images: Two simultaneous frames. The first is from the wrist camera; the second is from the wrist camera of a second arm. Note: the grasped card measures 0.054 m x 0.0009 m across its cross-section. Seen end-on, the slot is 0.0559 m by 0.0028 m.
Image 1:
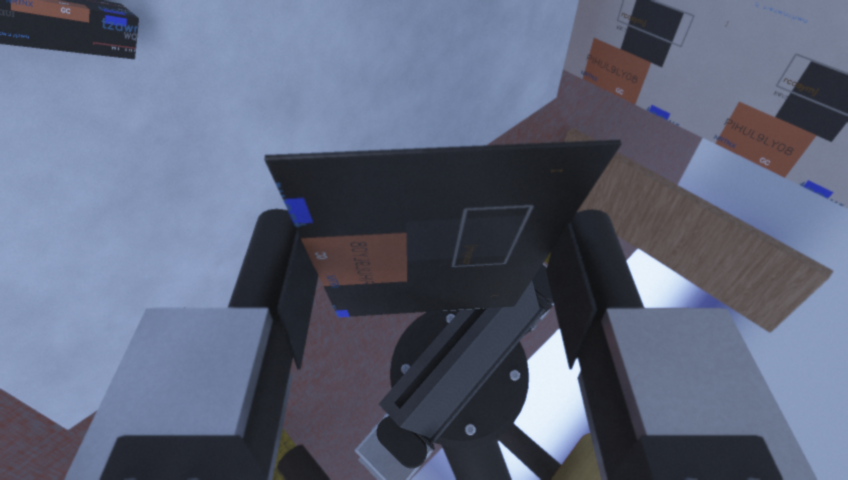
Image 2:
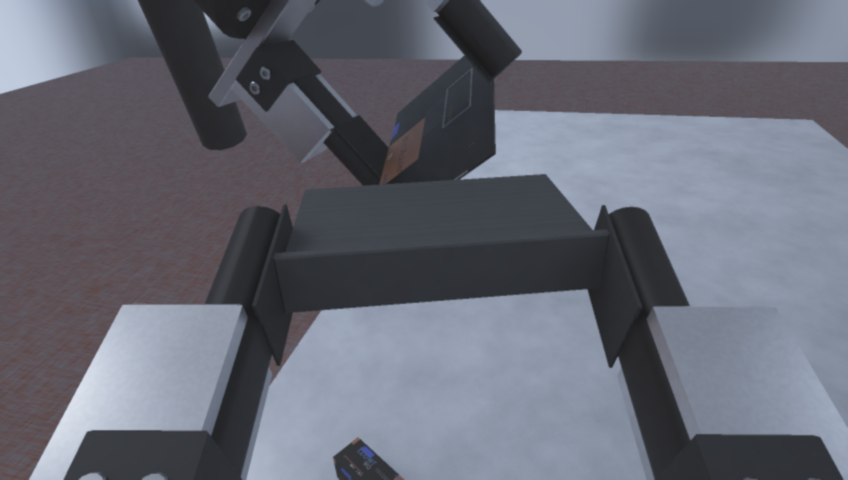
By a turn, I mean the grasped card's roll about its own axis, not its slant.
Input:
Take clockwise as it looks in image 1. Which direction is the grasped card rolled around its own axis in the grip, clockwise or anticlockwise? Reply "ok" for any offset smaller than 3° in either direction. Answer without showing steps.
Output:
Anticlockwise
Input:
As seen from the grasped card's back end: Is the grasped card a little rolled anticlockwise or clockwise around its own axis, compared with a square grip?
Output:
Anticlockwise
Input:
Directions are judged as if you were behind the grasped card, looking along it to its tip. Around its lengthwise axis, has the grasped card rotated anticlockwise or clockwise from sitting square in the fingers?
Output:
Anticlockwise
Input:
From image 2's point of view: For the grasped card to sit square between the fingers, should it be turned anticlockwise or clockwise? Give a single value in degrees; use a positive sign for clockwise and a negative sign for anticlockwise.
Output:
-4.1
